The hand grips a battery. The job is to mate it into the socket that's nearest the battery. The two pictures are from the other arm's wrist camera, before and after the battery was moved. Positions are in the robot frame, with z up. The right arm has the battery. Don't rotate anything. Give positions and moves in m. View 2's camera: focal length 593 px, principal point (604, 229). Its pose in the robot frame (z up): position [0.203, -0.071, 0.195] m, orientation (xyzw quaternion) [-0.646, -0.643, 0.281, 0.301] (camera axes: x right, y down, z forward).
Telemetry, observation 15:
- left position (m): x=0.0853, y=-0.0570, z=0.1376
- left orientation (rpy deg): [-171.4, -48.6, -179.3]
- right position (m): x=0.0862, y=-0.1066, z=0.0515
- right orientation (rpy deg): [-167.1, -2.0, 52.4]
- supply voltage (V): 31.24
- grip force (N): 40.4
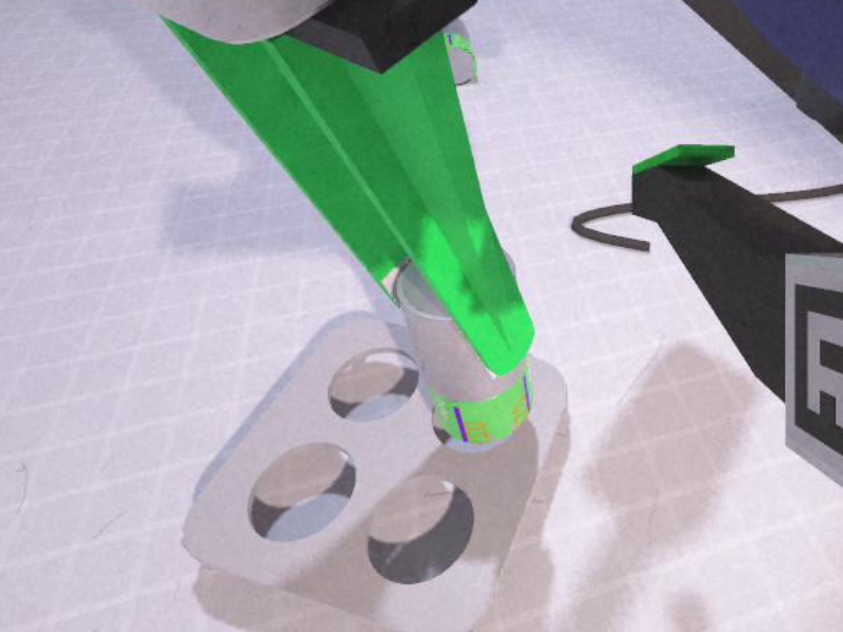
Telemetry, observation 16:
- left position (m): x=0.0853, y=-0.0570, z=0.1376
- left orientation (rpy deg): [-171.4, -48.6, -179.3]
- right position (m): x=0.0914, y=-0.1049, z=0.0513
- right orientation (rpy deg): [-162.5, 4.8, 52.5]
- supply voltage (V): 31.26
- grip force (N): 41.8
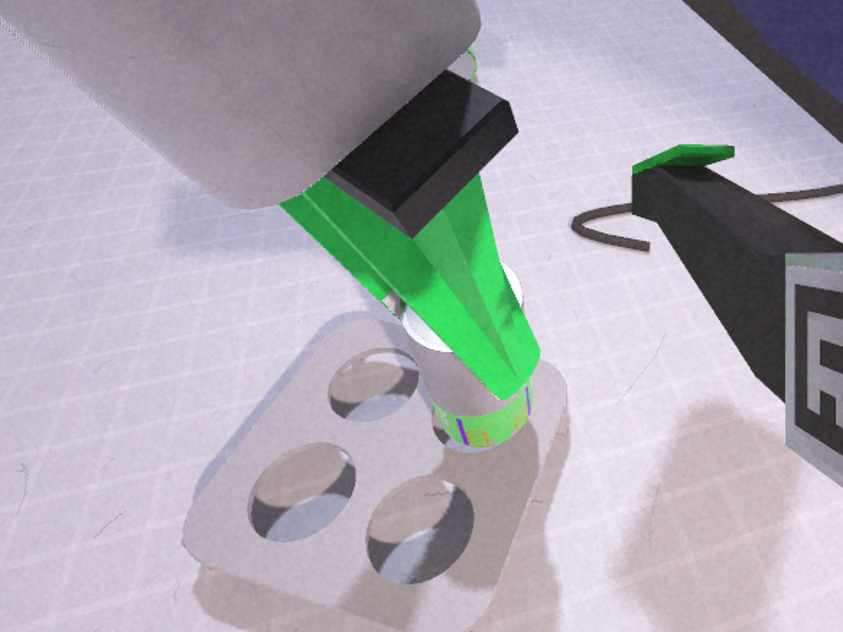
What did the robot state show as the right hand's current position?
x=0.0914, y=-0.1049, z=0.0513

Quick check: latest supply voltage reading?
31.26 V

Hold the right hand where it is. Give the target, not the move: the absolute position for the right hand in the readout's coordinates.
x=0.0914, y=-0.1049, z=0.0513
